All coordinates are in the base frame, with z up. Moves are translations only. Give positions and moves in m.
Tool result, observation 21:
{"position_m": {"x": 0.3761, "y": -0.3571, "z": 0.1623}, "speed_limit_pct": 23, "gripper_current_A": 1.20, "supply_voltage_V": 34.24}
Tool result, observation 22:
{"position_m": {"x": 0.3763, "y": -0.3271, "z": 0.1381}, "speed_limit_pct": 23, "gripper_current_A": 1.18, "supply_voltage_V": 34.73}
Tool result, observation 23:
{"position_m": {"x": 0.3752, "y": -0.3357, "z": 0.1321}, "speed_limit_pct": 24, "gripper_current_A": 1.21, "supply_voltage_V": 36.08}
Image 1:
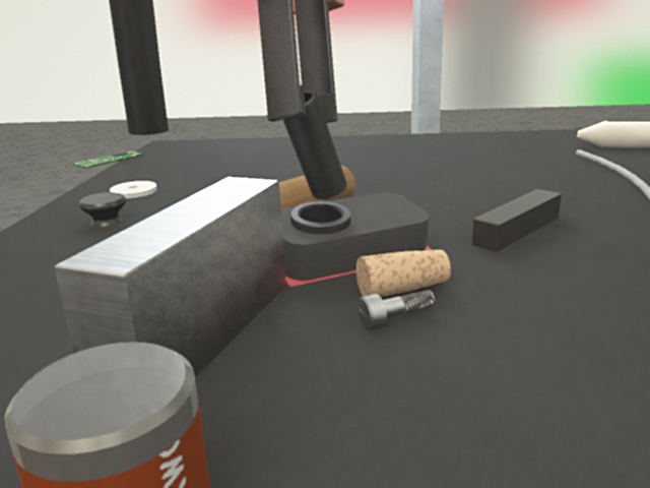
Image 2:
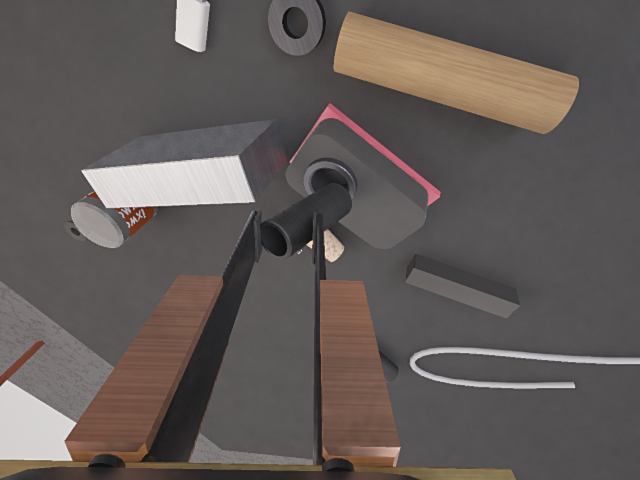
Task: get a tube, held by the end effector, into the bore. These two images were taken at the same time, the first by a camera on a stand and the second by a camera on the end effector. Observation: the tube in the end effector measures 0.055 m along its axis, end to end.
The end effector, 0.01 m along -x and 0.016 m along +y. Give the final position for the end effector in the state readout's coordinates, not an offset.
{"x": 0.3652, "y": -0.3197, "z": 0.1321}

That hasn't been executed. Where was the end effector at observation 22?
{"x": 0.3763, "y": -0.3271, "z": 0.1381}
